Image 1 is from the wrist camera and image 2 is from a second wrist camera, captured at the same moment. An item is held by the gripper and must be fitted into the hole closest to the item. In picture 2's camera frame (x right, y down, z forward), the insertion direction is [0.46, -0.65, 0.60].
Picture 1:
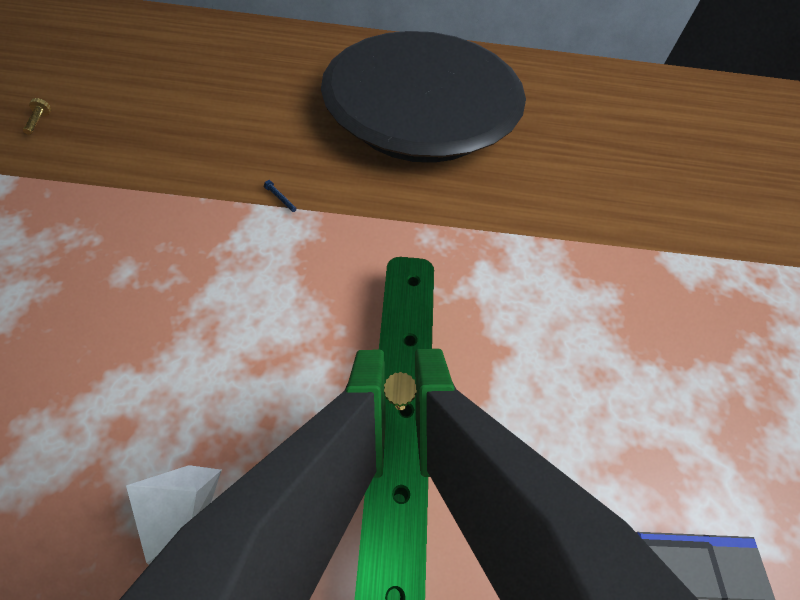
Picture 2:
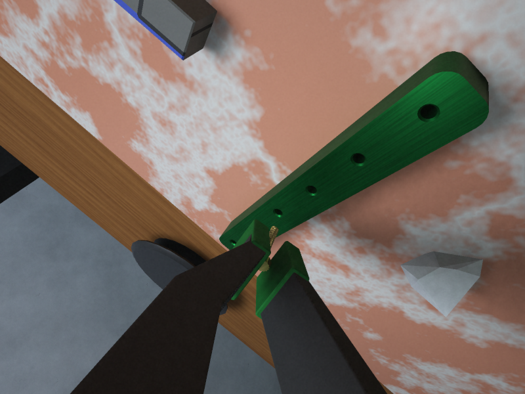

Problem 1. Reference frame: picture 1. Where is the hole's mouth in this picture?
(406, 409)

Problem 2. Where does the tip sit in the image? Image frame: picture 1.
(400, 404)

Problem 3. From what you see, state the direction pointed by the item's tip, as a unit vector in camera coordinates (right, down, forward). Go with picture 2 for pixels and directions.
[0.35, -0.63, 0.70]

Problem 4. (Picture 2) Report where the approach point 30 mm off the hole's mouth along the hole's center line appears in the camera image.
(250, 257)

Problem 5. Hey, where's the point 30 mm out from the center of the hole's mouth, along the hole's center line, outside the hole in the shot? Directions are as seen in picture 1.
(413, 377)

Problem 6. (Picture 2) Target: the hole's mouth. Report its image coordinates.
(278, 212)

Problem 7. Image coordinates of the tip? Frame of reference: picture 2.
(275, 228)

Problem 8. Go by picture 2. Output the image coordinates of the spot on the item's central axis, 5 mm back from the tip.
(271, 236)

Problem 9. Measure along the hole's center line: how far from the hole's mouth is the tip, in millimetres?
10 mm

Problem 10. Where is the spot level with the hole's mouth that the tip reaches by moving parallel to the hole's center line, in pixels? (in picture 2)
(283, 214)

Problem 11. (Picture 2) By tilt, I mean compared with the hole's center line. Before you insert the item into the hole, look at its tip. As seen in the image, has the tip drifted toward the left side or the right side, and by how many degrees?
The left side, 5 degrees

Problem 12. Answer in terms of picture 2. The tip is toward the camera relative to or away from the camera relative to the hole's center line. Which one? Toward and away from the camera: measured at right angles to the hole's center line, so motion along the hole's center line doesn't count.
toward

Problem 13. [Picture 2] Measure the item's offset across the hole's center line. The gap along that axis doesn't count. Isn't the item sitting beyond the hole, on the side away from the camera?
No

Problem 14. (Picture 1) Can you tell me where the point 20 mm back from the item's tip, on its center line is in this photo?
(400, 390)

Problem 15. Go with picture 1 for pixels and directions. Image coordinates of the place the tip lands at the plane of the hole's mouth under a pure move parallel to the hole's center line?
(398, 414)

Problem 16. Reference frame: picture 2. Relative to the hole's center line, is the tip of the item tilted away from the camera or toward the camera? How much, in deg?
away, 7°

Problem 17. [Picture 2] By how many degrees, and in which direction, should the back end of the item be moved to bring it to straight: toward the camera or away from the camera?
7°, away from the camera

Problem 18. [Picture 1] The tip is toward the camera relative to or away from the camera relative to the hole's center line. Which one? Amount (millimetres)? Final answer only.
toward, 2 mm
